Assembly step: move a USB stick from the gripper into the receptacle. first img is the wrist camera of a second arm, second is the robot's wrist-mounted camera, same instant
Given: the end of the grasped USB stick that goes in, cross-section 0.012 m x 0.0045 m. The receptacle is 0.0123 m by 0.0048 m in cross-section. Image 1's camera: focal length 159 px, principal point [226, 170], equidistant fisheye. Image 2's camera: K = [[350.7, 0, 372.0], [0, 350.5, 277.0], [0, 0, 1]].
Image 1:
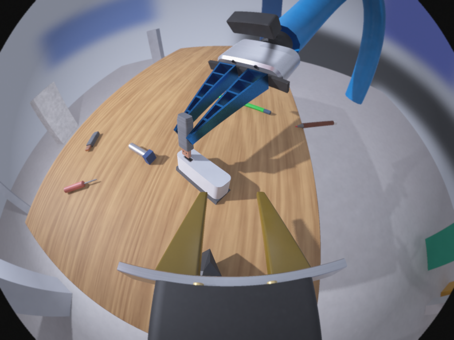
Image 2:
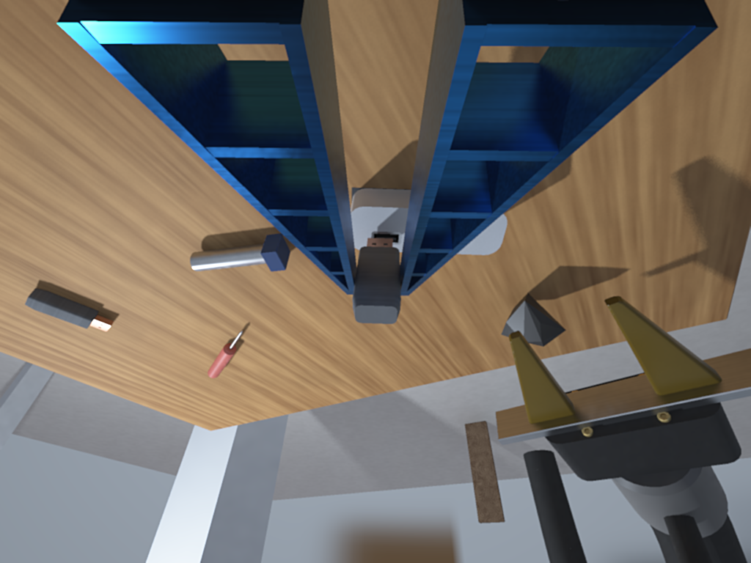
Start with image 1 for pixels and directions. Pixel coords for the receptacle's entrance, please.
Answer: [188, 158]

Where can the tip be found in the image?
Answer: [186, 155]

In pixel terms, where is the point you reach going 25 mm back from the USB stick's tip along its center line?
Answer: [185, 137]

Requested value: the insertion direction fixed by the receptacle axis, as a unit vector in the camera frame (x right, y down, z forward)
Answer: [-0.13, 0.70, 0.70]

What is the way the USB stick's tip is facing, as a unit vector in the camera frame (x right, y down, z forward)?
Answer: [-0.11, 0.71, 0.69]

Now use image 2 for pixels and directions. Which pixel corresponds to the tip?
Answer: [380, 242]

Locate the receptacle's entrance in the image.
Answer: [386, 238]

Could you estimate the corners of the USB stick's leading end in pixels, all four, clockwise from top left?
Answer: [367, 237], [392, 238], [392, 246], [367, 245]

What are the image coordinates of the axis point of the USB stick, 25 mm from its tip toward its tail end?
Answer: [378, 272]

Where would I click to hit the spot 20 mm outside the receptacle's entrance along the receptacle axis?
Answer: [386, 260]

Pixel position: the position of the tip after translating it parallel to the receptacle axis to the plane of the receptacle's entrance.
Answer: [380, 239]

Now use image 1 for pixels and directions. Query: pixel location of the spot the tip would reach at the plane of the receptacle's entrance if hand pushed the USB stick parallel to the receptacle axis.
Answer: [186, 157]

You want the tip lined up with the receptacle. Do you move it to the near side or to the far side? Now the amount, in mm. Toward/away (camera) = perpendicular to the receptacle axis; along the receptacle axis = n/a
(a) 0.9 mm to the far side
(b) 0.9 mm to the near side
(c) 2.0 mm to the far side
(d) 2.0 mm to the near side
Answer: d

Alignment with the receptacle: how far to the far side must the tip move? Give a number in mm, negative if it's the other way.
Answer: -2.0

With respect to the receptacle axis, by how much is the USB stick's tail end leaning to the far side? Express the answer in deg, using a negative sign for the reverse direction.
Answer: 1

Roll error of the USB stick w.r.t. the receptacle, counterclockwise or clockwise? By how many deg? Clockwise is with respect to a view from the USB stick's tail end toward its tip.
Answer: 1° counterclockwise

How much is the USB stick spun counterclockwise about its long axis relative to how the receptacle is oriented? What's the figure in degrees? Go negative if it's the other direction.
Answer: 1

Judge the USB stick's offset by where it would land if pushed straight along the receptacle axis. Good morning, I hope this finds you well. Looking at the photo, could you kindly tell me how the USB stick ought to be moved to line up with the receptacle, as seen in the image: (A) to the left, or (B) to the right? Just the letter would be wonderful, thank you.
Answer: B

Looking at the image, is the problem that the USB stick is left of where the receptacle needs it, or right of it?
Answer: It's left of it.

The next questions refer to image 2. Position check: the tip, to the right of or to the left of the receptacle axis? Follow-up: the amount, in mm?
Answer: 2.9 mm left

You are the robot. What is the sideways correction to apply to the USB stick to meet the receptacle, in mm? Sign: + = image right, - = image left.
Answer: +2.9 mm
